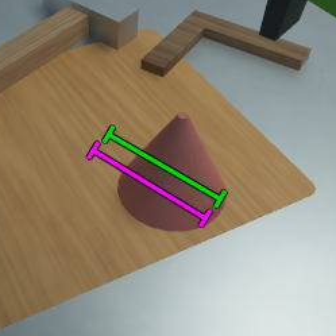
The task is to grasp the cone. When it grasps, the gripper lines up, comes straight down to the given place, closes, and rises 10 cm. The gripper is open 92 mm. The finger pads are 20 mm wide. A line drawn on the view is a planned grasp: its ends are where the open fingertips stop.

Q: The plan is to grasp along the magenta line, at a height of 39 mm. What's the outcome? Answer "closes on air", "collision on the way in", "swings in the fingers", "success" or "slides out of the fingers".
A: closes on air
